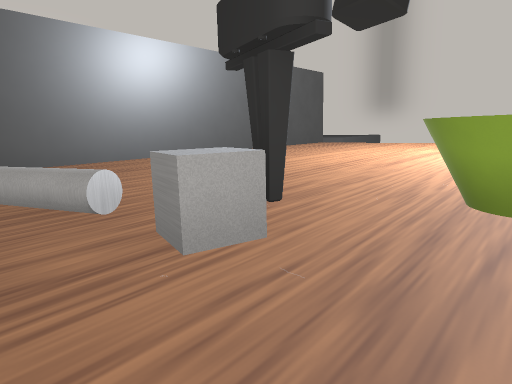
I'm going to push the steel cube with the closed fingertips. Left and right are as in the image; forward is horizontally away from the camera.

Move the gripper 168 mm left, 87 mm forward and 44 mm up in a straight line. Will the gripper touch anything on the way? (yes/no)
yes
